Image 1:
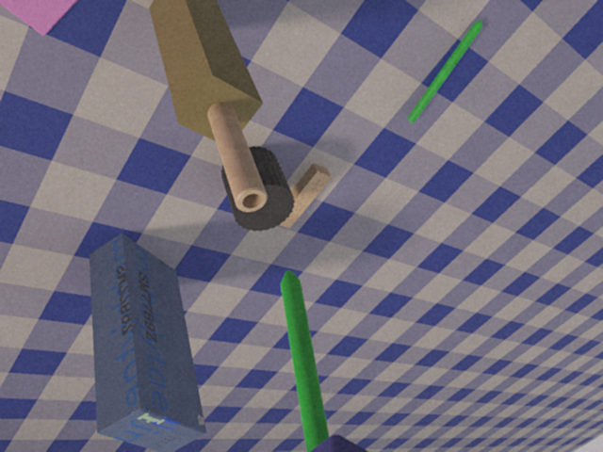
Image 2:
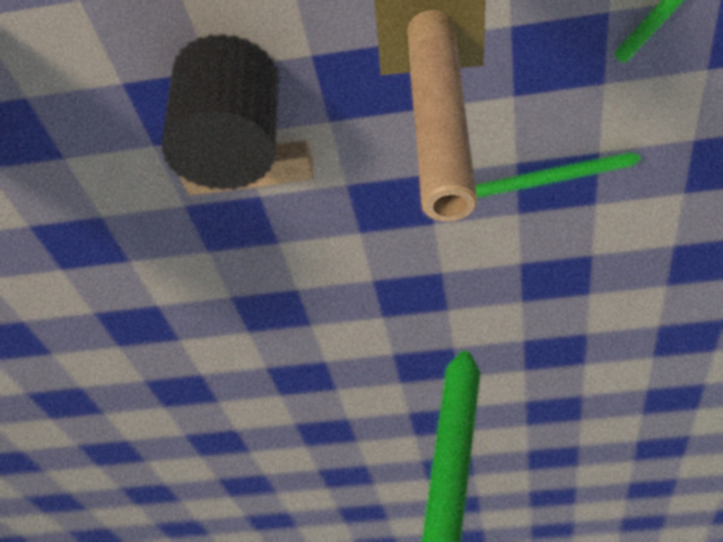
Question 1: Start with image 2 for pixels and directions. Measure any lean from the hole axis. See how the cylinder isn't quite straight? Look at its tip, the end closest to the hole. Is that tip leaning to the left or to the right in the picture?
Right
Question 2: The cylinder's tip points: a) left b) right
b
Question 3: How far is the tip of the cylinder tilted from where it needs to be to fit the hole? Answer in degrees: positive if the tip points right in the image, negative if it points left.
+11.6°
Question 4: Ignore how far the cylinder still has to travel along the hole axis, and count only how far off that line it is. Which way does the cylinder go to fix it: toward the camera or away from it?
Toward the camera, 3.2 mm.
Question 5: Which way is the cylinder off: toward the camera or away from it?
Away from the camera, 3.2 mm.
